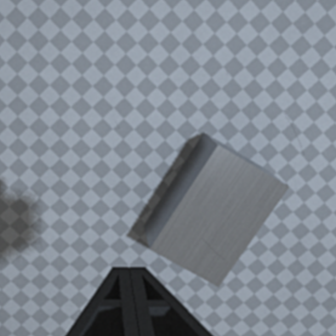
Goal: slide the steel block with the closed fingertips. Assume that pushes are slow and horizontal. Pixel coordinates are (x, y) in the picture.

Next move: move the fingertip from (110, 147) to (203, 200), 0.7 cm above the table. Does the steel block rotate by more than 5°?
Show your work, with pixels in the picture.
In the picture, it goes mostly right.
The center of mass is at (211, 207). Projected to the push's height, it's at (206, 201).
The push's line passes through the center of mass.
Pushing right, through the center of mass, slides it with almost no turn.
Answer: No
